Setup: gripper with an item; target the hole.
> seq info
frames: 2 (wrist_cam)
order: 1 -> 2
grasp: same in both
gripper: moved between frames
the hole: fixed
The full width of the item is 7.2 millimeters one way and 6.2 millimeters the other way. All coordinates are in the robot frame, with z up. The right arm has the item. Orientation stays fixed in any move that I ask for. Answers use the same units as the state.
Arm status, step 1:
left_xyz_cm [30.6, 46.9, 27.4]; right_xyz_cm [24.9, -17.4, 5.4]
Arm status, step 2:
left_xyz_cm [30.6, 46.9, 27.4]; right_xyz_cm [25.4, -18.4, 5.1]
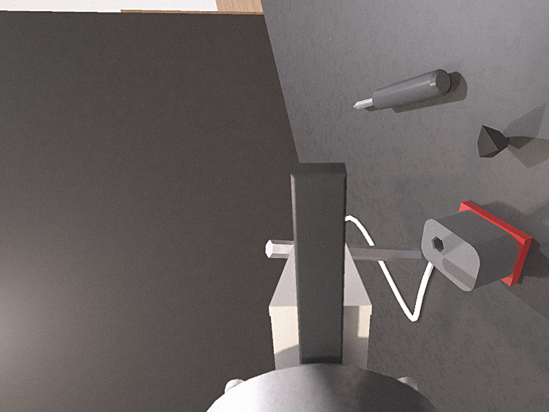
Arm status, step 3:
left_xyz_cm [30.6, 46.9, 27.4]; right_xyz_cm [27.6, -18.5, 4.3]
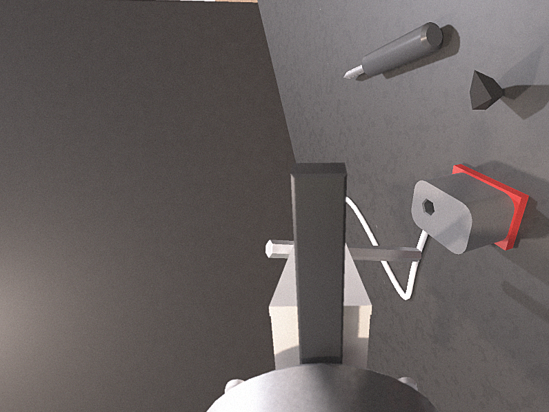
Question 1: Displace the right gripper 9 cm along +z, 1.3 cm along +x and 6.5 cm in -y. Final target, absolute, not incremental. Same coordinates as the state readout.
[28.9, -25.0, 13.3]
